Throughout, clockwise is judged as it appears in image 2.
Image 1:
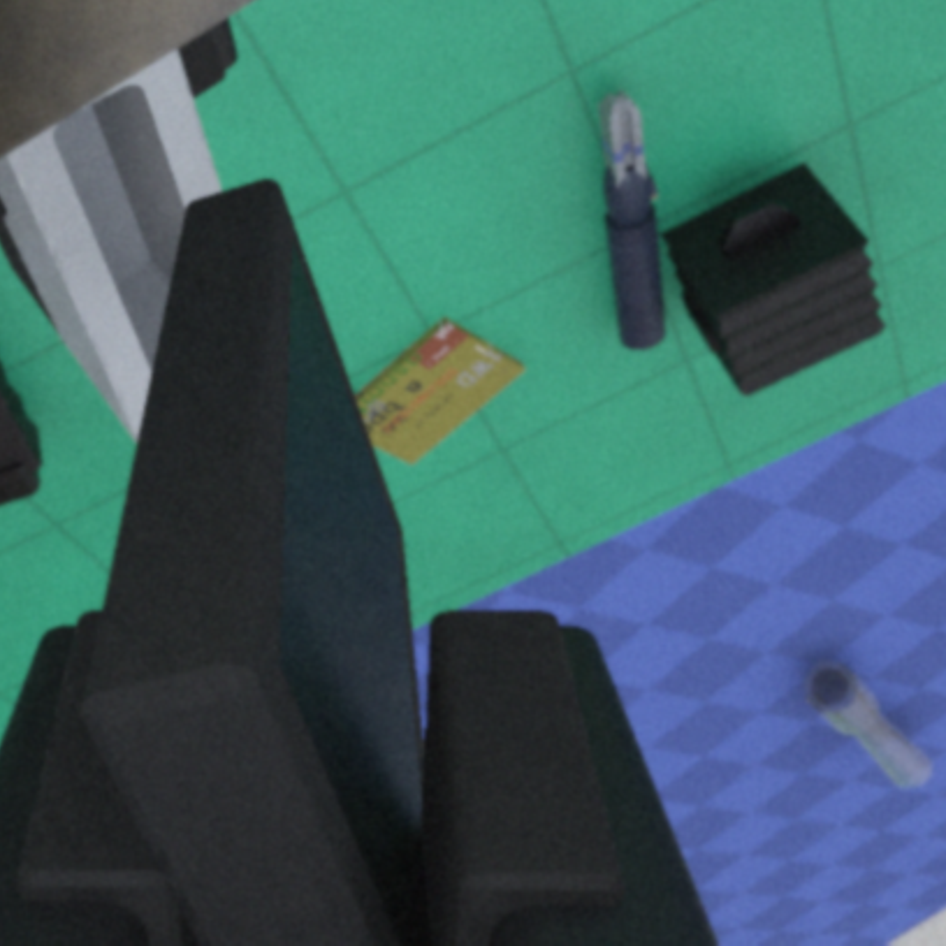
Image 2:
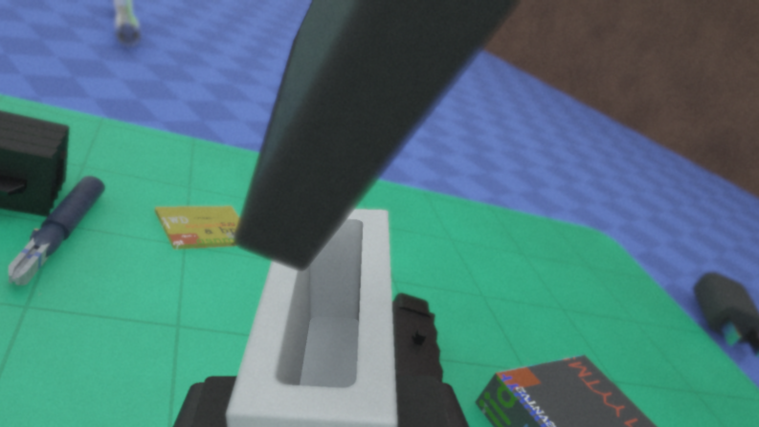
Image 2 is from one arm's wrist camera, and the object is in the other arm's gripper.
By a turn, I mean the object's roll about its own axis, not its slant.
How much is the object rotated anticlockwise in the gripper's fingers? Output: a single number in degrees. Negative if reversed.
17
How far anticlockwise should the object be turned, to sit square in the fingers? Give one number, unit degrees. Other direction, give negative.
-17
